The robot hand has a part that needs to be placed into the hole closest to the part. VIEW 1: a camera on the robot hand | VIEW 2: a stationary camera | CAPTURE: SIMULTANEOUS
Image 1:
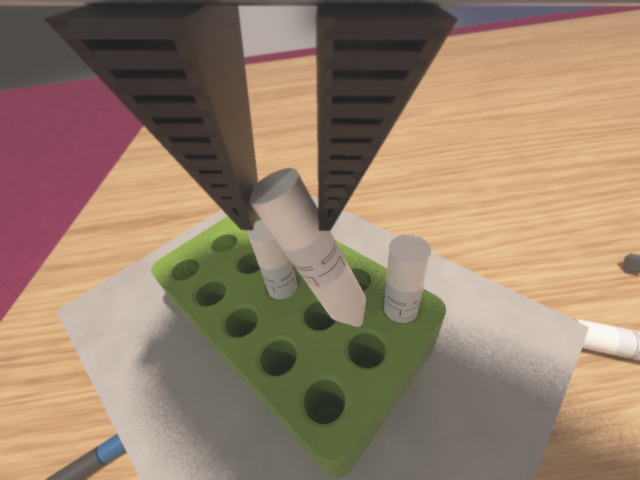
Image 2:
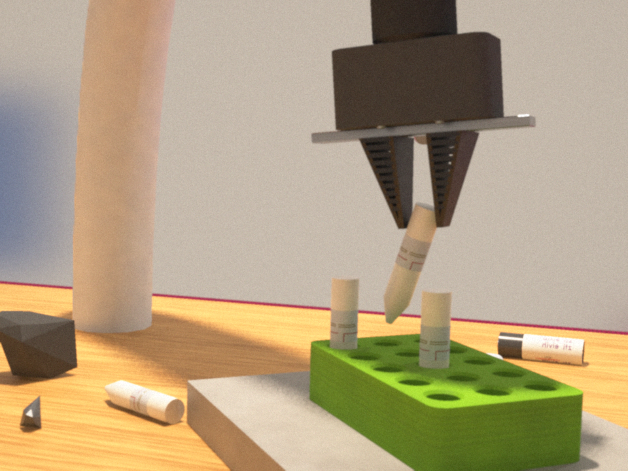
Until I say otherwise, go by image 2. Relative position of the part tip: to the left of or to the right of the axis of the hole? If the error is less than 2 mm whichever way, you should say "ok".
ok
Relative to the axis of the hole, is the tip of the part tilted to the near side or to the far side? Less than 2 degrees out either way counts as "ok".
Far side
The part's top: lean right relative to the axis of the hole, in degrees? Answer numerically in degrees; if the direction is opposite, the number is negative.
16
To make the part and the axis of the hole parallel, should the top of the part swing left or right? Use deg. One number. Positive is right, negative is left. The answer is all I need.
-16
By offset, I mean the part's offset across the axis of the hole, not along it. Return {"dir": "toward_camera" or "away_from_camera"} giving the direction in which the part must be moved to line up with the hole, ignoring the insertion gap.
{"dir": "away_from_camera"}
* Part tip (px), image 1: (358, 322)
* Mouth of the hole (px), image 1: (366, 348)
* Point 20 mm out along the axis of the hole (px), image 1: (366, 324)
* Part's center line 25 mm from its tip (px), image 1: (336, 287)
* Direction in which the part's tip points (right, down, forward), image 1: [0.40, 0.69, 0.61]
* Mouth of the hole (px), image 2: (385, 342)
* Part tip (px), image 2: (388, 322)
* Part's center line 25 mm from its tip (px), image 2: (402, 284)
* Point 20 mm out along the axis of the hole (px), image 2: (387, 309)
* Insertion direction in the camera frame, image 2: [-0.03, 0.99, 0.10]
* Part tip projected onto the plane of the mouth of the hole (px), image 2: (387, 344)
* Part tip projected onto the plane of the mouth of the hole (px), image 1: (358, 338)
